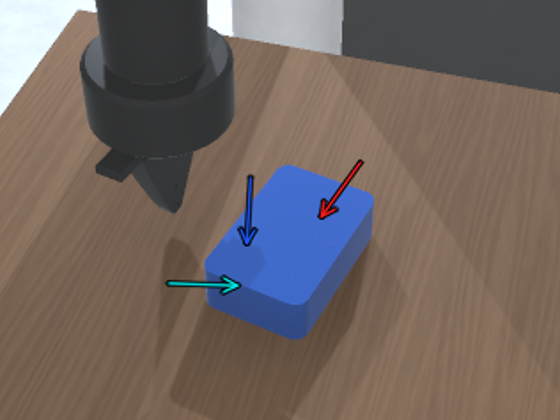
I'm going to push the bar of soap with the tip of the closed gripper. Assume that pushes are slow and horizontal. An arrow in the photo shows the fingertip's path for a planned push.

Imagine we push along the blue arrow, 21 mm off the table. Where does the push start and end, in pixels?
From (250, 177) to (246, 243)

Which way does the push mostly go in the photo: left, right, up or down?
down

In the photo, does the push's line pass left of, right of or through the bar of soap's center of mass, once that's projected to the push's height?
Left of it

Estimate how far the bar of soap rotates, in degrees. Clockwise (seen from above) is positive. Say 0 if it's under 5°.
-10
